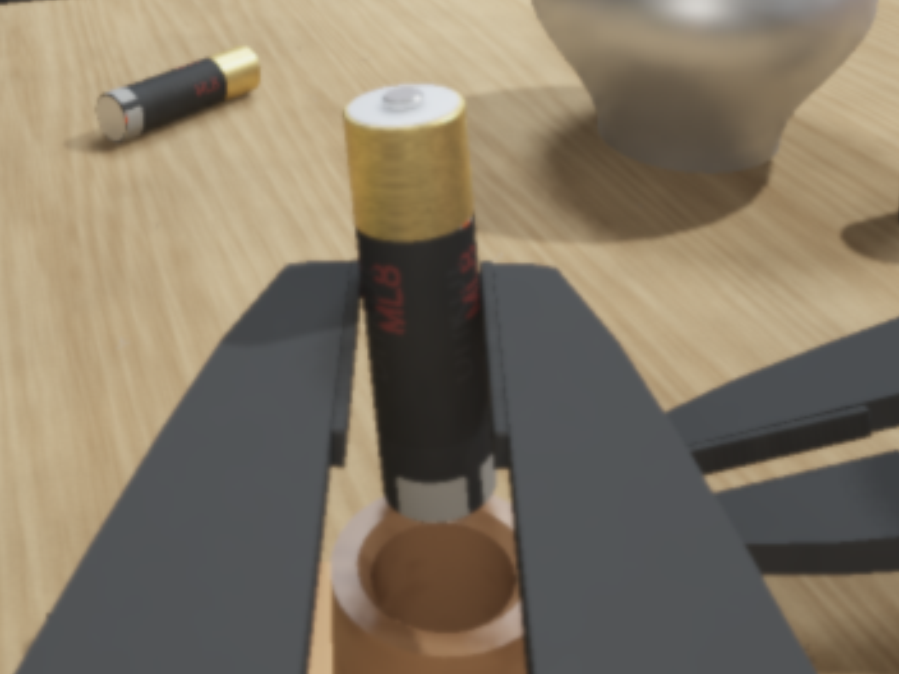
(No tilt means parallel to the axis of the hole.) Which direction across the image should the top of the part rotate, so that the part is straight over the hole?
Right
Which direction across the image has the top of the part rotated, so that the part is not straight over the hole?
Left
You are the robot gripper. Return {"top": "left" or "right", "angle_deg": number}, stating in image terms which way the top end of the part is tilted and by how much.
{"top": "left", "angle_deg": 6}
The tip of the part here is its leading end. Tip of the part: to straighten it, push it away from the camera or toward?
Away
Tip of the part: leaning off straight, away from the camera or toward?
Toward
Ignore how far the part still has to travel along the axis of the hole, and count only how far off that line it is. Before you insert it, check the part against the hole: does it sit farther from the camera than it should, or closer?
Farther
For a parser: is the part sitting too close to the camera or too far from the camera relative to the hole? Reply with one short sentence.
It is too far from the camera.
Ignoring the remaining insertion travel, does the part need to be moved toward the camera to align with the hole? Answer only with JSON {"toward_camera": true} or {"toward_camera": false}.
{"toward_camera": true}
